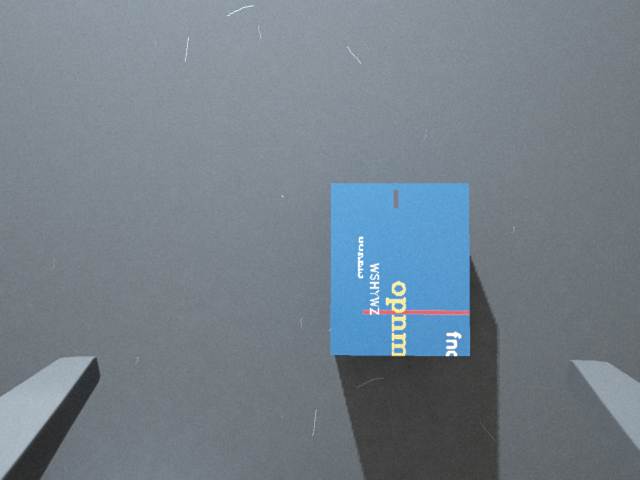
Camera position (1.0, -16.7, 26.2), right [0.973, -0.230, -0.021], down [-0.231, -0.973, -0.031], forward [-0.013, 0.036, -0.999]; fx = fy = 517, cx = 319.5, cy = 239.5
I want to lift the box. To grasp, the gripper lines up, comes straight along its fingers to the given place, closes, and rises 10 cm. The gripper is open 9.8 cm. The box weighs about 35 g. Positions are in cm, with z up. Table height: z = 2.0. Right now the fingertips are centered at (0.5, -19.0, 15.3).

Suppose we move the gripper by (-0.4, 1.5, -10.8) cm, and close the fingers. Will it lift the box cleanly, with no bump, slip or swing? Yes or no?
No

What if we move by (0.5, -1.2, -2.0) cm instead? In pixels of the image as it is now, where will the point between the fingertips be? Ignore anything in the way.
(359, 393)

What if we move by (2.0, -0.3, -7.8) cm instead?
(388, 317)
